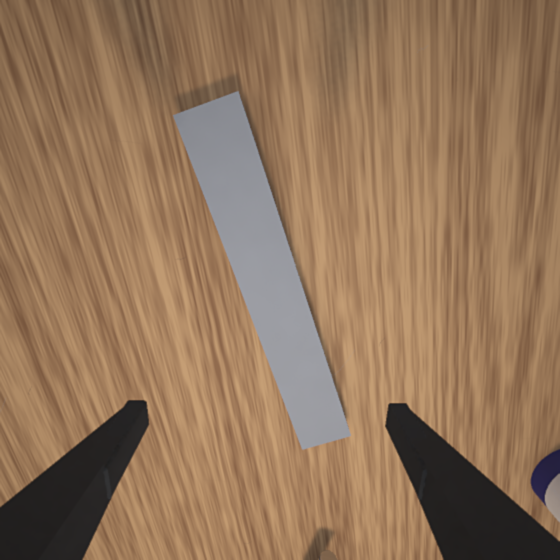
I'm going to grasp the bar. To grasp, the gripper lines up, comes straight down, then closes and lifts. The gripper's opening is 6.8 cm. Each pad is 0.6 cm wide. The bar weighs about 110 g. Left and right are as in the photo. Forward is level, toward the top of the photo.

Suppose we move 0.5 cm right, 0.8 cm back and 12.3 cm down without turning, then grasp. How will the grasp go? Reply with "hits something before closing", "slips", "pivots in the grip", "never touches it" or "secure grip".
secure grip

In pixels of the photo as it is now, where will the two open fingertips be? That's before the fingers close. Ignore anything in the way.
(227, 295) and (330, 297)

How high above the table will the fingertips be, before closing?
0.5 cm

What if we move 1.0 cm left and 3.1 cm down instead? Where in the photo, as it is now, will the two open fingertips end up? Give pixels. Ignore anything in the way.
(152, 357) and (333, 360)

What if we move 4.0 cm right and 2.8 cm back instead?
(287, 486) and (502, 486)
